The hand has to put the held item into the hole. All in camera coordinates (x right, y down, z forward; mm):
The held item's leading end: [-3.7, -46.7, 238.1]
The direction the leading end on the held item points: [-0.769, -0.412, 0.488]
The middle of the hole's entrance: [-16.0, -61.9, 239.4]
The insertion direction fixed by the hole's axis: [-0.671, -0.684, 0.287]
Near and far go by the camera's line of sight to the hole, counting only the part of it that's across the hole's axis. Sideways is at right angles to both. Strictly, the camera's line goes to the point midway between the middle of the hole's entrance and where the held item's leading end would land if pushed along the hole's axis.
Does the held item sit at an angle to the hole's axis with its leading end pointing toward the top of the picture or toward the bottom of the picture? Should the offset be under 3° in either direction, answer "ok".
Down
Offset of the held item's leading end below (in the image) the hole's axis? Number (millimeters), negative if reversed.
2
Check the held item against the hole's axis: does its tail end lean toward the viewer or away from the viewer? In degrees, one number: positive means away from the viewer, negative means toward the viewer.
-11
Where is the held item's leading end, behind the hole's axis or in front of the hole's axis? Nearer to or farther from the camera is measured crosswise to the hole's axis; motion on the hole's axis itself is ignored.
Behind
